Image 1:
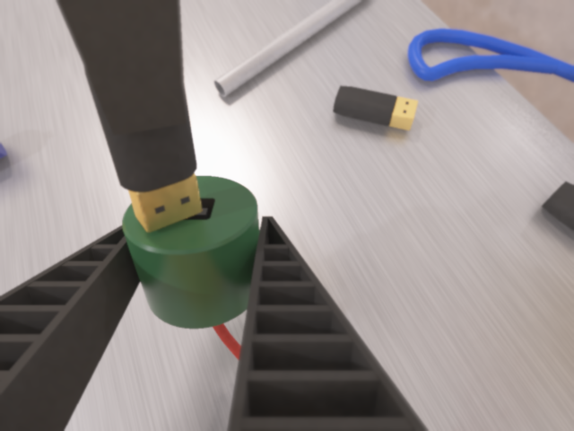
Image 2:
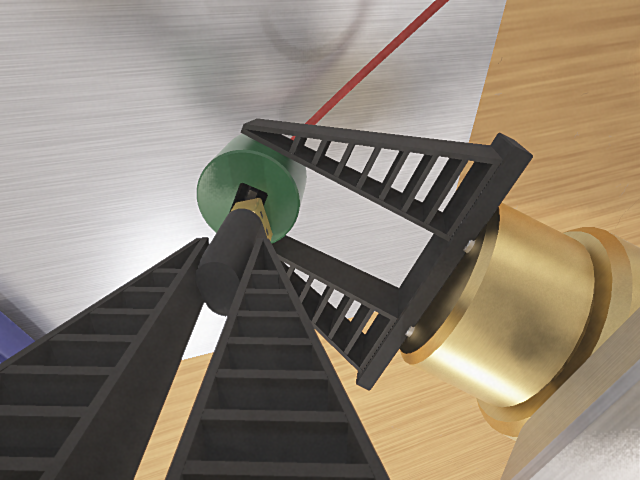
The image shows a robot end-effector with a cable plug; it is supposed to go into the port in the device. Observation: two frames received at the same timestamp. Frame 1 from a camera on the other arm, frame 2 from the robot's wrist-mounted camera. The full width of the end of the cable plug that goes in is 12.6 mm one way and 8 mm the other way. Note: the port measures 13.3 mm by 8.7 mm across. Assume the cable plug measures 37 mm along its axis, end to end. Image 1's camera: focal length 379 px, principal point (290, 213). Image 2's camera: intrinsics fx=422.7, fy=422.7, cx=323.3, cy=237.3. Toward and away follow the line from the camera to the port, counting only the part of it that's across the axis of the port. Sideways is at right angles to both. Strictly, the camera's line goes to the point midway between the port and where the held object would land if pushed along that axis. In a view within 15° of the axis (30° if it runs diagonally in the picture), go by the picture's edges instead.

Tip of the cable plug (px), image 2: (254, 219)
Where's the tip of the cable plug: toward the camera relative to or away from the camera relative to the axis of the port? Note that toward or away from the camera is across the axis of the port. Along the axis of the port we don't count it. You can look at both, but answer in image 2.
Away
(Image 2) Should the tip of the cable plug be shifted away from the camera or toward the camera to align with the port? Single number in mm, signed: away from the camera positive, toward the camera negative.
-2
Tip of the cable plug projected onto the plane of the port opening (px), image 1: (170, 217)
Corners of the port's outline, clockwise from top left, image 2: (240, 181), (268, 193), (253, 230), (226, 219)
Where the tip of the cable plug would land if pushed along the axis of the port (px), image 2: (254, 218)
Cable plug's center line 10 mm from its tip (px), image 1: (160, 174)
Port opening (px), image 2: (247, 206)
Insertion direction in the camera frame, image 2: [0.05, -0.45, 0.89]
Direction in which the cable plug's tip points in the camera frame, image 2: [0.05, -0.45, 0.89]
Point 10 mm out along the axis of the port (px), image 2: (239, 221)
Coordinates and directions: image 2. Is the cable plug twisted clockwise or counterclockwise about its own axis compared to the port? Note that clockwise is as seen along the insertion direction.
Counterclockwise
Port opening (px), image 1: (184, 208)
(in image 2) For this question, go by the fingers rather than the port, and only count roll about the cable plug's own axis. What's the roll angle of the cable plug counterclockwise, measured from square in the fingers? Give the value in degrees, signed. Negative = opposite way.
+14.0
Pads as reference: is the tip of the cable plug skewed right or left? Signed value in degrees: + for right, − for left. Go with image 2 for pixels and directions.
+1.9
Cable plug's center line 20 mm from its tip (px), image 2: (239, 251)
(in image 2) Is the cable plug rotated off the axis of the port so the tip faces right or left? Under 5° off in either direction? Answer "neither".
neither
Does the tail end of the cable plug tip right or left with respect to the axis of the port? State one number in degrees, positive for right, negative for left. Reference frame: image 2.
0.0
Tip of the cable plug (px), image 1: (169, 213)
